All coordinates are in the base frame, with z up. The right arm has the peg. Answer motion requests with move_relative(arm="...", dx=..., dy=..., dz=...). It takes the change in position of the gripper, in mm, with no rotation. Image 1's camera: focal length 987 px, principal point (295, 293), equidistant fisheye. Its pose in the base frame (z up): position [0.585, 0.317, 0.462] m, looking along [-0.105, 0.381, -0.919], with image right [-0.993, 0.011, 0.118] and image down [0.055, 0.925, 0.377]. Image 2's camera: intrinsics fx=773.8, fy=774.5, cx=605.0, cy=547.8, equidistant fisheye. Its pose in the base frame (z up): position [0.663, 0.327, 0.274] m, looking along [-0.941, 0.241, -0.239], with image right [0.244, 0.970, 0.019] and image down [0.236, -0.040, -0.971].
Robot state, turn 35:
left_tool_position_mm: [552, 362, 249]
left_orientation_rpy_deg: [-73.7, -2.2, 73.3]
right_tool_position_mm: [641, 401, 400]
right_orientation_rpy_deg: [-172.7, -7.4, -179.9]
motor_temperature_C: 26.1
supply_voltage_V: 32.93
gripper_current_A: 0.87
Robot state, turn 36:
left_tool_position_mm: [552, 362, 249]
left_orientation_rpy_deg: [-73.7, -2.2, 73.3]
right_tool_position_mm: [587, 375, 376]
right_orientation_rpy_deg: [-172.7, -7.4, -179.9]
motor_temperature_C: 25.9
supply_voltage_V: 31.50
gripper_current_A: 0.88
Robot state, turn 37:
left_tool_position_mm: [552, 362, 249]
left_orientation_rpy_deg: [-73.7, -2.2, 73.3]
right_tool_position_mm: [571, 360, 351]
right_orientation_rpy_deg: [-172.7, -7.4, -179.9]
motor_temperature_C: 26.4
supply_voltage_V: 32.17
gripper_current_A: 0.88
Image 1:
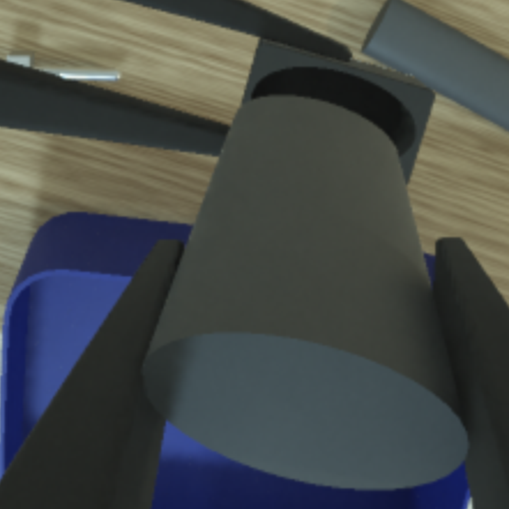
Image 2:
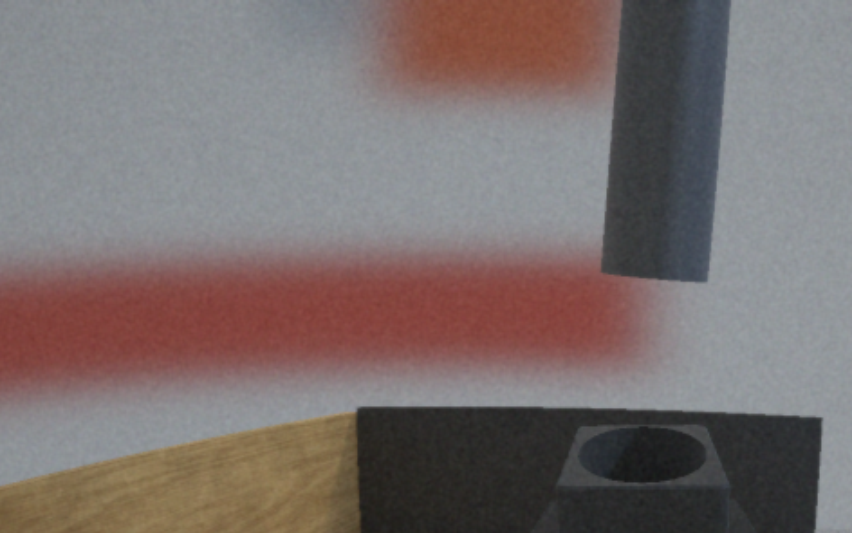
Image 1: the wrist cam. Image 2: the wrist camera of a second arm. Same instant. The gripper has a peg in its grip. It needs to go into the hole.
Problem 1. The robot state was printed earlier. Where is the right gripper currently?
[571, 360, 351]

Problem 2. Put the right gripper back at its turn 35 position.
move_relative(arm="right", dx=70, dy=41, dz=49)

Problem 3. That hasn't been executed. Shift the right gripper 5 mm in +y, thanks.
move_relative(arm="right", dx=0, dy=5, dz=0)

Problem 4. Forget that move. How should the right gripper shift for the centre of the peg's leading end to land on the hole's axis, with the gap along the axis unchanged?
move_relative(arm="right", dx=-5, dy=-1, dz=0)
